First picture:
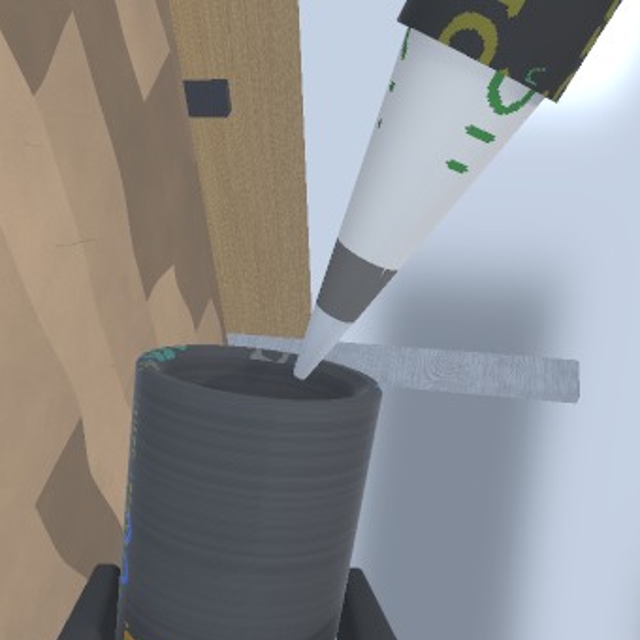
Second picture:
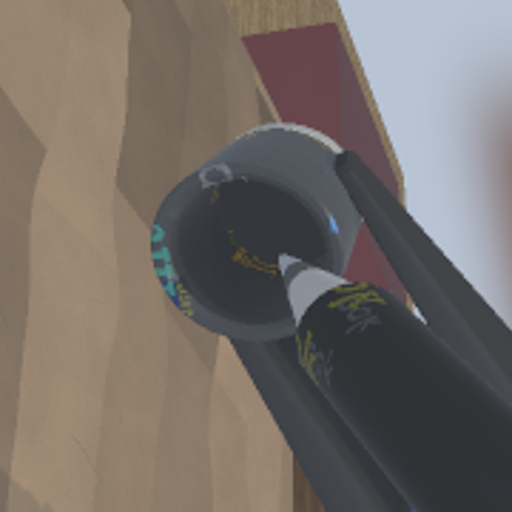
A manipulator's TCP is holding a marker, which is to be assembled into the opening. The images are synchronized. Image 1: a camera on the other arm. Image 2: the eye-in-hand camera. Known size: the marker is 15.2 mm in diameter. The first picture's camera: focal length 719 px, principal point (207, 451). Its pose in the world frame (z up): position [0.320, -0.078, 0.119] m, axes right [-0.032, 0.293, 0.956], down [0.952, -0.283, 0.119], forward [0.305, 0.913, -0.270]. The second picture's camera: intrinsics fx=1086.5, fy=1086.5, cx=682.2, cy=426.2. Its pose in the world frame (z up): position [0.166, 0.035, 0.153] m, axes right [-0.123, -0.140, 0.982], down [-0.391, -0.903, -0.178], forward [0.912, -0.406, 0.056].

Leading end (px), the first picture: (299, 375)
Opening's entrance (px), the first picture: (259, 369)
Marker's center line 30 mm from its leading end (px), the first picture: (455, 97)
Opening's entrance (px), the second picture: (248, 255)
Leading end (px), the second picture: (283, 259)
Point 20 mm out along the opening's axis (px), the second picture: (224, 289)
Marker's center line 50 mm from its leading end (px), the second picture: (401, 388)
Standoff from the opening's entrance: 0.4 mm
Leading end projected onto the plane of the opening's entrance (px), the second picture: (283, 258)
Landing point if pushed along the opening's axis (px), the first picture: (298, 379)
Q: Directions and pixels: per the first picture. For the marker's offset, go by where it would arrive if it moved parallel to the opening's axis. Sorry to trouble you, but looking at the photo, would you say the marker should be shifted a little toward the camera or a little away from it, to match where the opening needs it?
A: away
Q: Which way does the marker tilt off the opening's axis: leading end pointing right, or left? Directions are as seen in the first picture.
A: Left
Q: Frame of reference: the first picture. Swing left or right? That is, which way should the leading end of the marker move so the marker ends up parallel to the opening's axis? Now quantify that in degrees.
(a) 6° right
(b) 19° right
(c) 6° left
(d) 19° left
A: b
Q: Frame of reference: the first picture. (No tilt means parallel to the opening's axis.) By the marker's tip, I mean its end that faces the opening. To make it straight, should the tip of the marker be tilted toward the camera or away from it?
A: The tip should be tilted 14° toward the camera.
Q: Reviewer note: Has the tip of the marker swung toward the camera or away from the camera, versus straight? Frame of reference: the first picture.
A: The tip has swung 14° away from the camera.
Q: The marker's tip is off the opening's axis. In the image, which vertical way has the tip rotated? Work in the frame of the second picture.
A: Up
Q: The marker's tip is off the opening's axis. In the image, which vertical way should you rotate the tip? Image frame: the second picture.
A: Down
